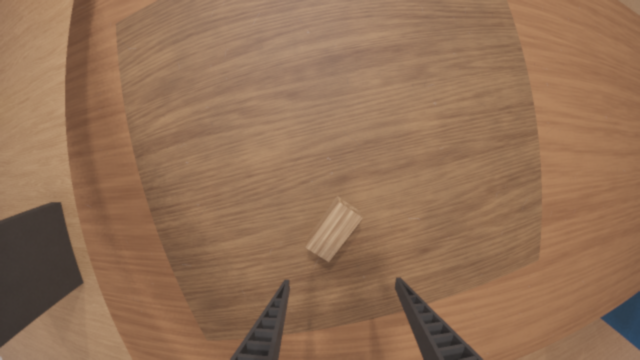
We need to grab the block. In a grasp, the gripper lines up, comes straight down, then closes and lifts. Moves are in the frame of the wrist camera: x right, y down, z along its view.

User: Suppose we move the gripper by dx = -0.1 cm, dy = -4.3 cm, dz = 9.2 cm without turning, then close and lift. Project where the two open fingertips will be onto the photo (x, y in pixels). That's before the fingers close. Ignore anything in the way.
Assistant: [298, 197] and [367, 197]

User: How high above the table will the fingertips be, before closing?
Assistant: 0.9 cm

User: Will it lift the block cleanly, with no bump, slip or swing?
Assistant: No
